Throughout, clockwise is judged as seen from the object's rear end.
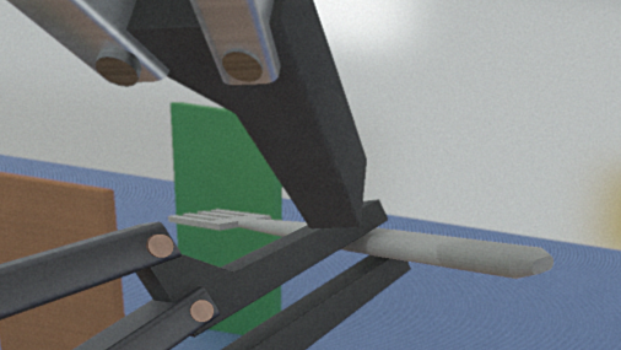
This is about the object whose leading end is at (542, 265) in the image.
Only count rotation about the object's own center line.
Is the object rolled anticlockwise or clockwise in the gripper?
anticlockwise
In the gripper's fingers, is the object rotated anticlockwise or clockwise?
anticlockwise
